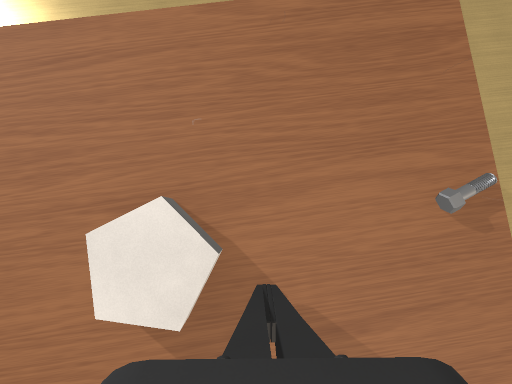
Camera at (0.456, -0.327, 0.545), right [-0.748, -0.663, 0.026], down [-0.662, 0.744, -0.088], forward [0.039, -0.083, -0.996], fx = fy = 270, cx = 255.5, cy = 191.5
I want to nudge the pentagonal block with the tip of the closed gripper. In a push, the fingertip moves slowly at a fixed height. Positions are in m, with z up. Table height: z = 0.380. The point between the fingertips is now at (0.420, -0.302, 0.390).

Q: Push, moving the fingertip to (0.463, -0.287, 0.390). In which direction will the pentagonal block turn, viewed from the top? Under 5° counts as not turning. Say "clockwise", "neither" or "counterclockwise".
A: counterclockwise

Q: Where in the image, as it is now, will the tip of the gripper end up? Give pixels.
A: (191, 260)

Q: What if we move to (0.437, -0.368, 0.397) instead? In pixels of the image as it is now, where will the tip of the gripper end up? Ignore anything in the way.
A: (323, 182)

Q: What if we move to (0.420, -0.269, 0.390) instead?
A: (226, 338)

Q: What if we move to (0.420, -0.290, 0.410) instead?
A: (252, 323)

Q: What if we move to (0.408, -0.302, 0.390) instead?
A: (282, 306)

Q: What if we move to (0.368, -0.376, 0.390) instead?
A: (419, 252)
